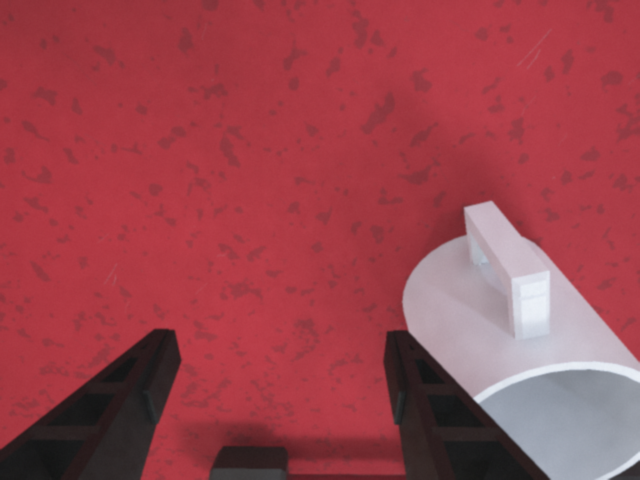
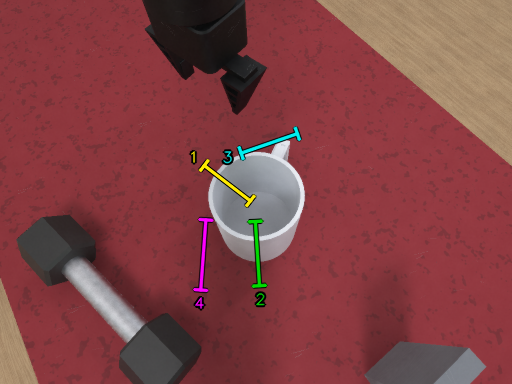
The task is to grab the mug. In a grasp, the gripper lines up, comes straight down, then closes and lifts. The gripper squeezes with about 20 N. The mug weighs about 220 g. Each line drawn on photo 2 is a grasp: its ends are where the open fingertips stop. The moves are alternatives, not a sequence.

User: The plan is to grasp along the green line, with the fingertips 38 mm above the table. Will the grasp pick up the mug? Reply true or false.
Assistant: true

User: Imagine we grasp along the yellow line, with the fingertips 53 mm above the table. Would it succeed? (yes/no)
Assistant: yes

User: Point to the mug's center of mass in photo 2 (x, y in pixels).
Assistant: [259, 208]
